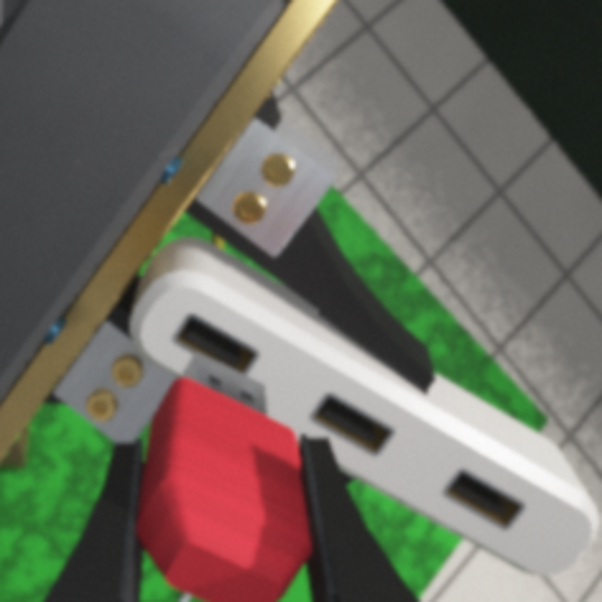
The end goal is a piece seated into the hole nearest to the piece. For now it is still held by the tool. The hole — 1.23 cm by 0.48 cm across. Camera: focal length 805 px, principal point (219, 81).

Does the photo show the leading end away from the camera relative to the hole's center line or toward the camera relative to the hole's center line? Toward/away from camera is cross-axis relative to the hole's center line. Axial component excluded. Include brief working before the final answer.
Leading end at (223, 379), hole at (216, 346)
Gap along the axis ≈ 7.0 mm
Pushed straight in, it lands at (223, 355)
Its miss has a component of 8.3 px away from the camera
Scale that way ≈ 5.79 px/mm
Offset = 8.3 / 5.79 = 1.4 mm
Answer: away

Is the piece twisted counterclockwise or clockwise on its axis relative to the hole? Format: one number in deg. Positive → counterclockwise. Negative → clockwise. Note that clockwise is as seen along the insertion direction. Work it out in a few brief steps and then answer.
Across its leading end, its midline runs from (188, 362) to (258, 396)
Matched to the hole, that would run from (189, 359) to (257, 398)
So it's rolled about 4° counterclockwise
Answer: 4

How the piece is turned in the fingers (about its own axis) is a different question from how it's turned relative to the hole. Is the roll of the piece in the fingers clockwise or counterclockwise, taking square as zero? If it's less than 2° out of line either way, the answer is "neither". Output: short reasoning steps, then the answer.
Across its leading end, its midline runs from (188, 362) to (258, 396)
Square in the fingers, that would run from (183, 379) to (263, 378)
So it's rolled about 29° clockwise
Answer: clockwise

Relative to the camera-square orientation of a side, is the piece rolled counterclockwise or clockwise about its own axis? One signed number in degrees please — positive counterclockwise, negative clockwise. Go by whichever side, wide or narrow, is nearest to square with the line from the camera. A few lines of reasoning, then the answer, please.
Across its leading end, its midline runs from (188, 362) to (258, 396)
Square to the camera, that would run from (183, 379) to (263, 379)
So it's rolled about 28° clockwise
Answer: -28
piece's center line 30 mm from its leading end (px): (223, 523)
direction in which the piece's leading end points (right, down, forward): [0.01, -0.19, 0.98]
